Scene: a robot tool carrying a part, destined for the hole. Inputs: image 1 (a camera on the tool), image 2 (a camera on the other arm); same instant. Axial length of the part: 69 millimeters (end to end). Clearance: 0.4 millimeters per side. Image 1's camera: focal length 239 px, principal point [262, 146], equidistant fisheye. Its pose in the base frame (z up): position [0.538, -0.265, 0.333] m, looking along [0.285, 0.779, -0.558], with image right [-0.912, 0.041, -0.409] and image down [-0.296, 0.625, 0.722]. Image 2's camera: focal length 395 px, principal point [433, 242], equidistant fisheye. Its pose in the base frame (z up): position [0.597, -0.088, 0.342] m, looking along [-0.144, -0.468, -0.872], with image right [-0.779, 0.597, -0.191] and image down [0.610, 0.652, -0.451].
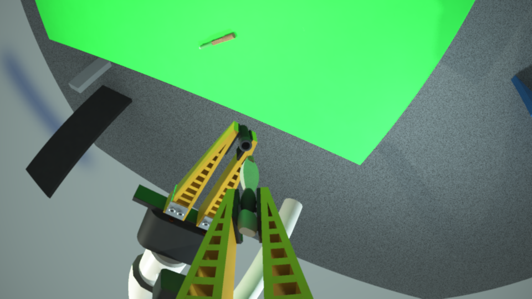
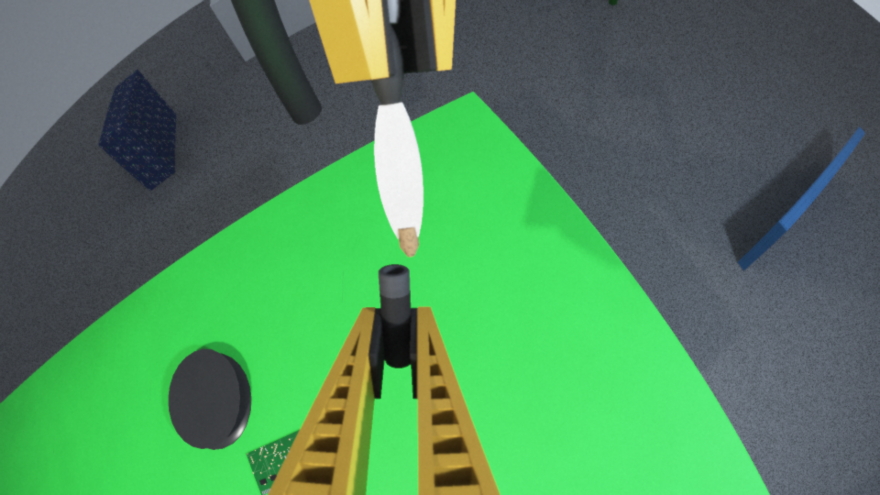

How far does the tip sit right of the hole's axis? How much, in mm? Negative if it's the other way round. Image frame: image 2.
4.8

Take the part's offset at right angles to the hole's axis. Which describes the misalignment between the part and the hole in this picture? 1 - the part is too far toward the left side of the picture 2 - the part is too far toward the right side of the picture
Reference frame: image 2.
2

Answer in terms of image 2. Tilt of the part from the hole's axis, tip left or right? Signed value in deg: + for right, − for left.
6

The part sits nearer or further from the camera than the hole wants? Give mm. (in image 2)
Nearer, 3.8 mm.

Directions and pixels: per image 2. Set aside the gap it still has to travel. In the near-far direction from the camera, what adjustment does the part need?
Move it farther from the camera.
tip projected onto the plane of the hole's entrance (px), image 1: [249, 153]
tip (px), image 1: [250, 156]
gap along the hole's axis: 5.9 mm
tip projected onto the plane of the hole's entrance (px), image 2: [411, 275]
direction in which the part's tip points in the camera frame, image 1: [-0.02, -0.42, 0.91]
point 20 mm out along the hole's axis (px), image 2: [390, 199]
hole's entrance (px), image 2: [393, 270]

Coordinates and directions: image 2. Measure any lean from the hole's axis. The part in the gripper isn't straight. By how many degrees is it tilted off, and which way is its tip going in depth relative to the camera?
4°, tip away from the camera
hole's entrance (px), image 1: [245, 145]
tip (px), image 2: [410, 254]
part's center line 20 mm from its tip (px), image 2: [400, 181]
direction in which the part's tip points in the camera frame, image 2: [0.10, 0.90, 0.43]
